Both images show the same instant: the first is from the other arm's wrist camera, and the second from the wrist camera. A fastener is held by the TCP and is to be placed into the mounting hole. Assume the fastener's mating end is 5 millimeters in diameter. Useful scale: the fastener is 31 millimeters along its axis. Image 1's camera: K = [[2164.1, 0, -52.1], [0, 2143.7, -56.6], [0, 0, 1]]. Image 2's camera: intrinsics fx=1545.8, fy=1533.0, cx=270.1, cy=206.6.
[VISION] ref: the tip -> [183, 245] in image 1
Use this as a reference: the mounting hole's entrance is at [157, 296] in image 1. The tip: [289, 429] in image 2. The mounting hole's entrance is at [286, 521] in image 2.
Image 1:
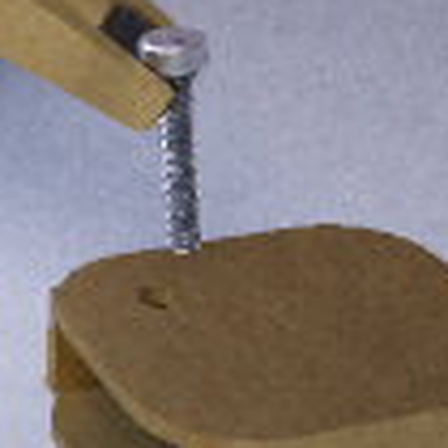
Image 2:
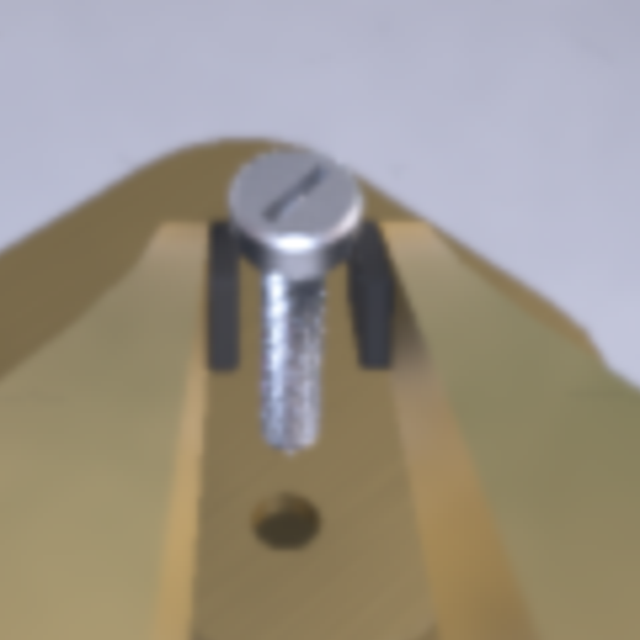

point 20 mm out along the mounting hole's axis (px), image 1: [166, 171]
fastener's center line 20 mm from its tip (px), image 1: [176, 114]
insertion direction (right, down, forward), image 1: [-0.02, 0.94, 0.33]
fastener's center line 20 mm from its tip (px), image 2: [293, 290]
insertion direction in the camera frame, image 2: [-0.01, 0.73, 0.68]
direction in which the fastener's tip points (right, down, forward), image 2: [0.00, 0.65, 0.76]
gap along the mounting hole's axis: 9.0 mm
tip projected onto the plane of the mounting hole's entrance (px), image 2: [287, 491]
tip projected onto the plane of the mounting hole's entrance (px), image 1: [179, 302]

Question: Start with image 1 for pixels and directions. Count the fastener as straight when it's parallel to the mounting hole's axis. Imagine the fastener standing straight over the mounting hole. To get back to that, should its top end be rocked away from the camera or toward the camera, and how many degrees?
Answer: Toward the camera, 2 degrees.

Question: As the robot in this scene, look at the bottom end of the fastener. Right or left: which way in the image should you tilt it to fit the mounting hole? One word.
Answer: left

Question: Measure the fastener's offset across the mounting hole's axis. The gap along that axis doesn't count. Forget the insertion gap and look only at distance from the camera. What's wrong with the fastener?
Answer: Too close to the camera.

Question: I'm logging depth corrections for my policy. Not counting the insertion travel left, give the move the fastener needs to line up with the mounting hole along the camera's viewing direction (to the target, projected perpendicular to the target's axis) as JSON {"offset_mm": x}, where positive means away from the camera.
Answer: {"offset_mm": 1.1}

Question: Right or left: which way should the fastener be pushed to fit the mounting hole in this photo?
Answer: It should be pushed to the left.
